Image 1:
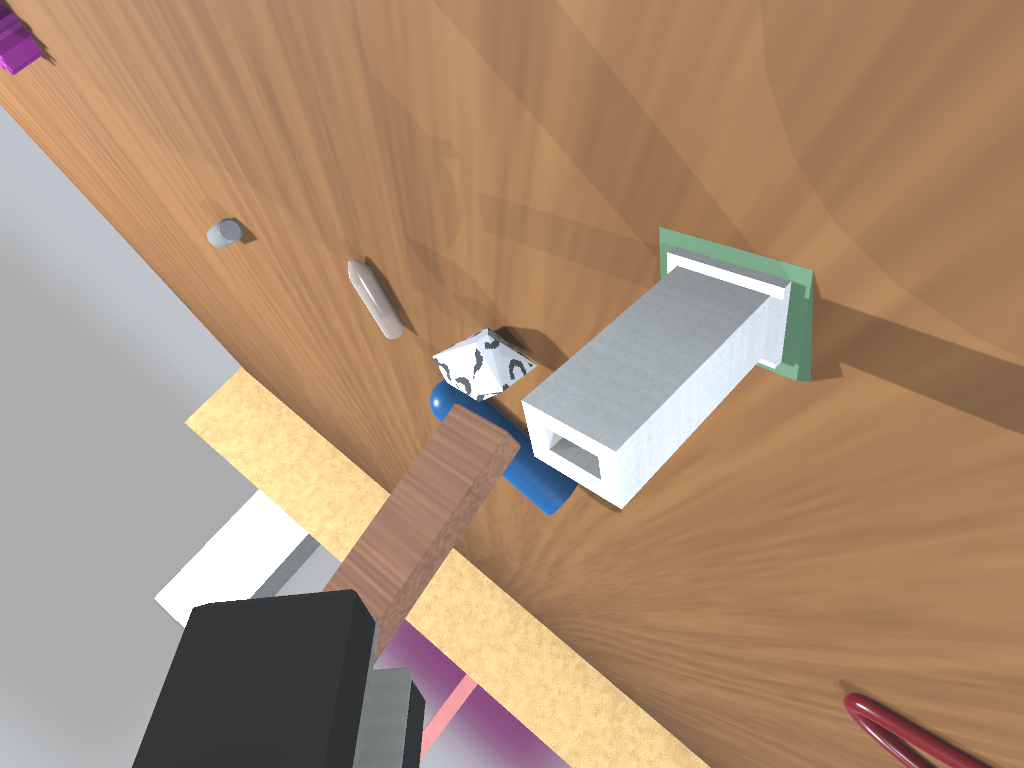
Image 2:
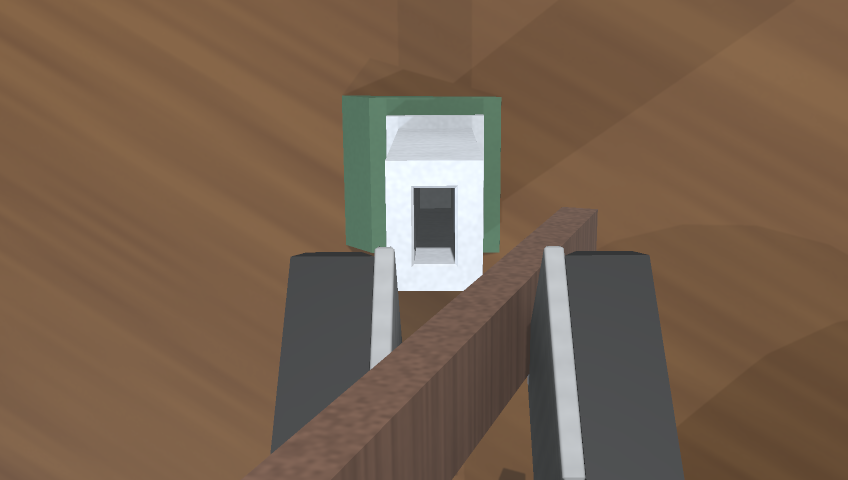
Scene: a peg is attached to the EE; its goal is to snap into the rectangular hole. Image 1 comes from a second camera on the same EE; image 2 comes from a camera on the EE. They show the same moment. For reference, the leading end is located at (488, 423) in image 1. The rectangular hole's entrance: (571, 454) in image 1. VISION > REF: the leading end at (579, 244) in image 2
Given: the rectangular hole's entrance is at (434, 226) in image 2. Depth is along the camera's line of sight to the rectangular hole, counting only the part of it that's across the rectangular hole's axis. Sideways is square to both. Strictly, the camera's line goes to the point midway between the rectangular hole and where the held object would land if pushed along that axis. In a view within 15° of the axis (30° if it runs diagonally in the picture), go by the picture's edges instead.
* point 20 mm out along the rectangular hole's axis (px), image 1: (468, 553)
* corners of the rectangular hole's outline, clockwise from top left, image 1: (543, 427), (596, 457), (600, 481), (548, 451)
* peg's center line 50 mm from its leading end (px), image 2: (401, 439)
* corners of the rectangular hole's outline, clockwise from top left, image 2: (413, 188), (455, 188), (455, 264), (414, 264)
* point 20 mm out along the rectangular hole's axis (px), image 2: (433, 267)
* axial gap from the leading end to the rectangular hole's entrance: 11.5 mm
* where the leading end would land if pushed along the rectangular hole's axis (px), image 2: (565, 223)
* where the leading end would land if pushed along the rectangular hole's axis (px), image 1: (553, 367)
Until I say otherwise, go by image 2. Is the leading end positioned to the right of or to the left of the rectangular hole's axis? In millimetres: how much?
right, 16.2 mm
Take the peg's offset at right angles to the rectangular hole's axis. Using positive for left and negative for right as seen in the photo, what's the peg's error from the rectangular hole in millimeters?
-16.2 mm
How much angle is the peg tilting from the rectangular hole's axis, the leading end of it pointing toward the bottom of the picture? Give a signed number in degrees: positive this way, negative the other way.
-1
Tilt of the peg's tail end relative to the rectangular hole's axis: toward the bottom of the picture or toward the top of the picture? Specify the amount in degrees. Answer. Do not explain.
down, 1°
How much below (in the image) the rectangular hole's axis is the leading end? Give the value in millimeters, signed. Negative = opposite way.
-0.5
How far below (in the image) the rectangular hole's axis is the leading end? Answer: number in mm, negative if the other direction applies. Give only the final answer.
-0.5
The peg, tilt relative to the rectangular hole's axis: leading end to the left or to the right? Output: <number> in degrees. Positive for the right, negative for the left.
21
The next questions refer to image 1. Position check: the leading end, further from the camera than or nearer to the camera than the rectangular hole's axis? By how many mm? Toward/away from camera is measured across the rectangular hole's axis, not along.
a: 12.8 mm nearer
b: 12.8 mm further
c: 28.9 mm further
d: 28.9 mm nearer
a
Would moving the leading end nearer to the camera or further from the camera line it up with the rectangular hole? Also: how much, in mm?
further, 12.8 mm
